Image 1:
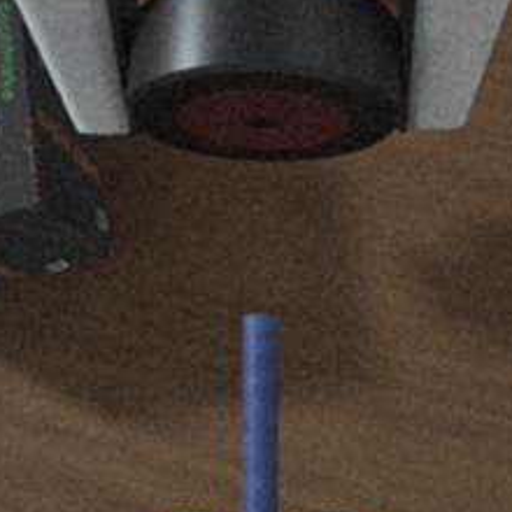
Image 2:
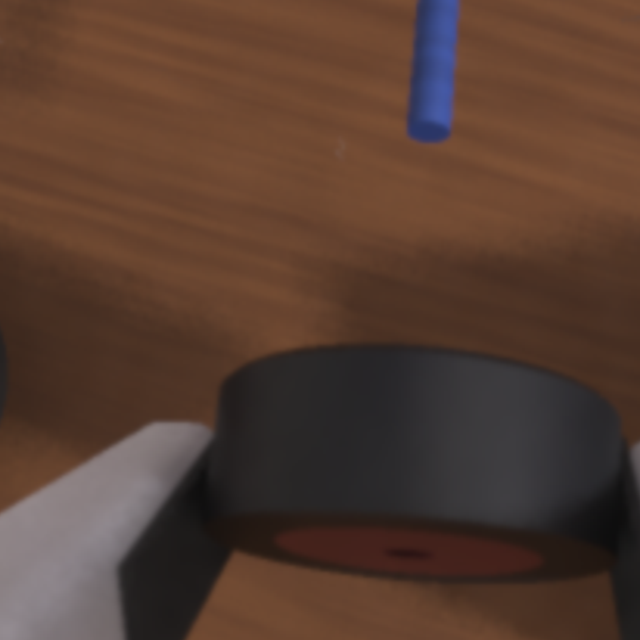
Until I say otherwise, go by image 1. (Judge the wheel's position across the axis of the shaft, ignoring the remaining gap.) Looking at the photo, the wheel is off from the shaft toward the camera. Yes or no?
No
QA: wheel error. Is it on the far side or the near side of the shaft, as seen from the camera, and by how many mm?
Far side, 3.5 mm
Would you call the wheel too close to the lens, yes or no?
No
